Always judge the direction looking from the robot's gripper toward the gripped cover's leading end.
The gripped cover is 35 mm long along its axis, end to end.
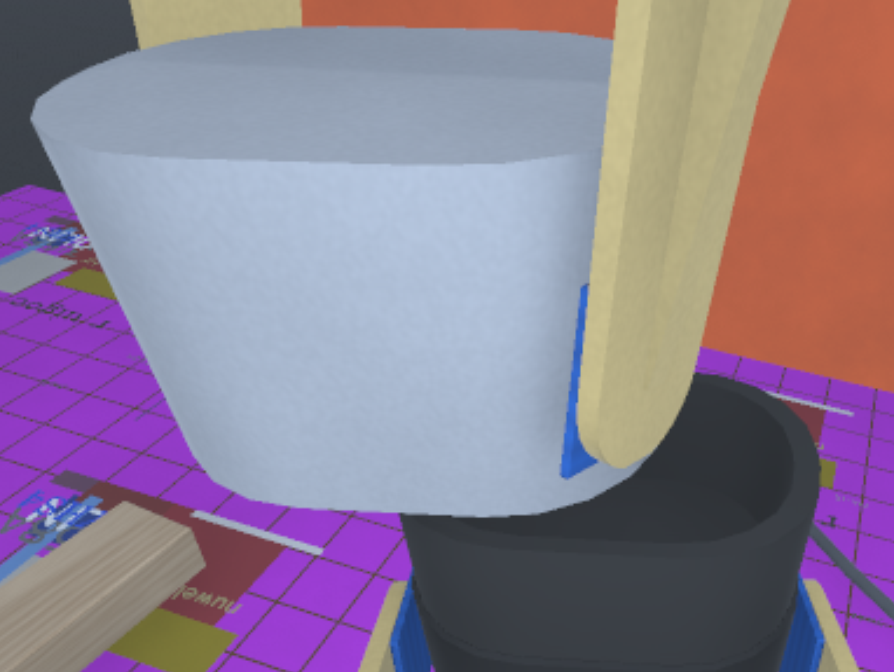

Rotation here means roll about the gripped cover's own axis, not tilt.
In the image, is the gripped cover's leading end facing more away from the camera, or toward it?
away

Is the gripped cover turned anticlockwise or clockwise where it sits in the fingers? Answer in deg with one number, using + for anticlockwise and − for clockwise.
31.8
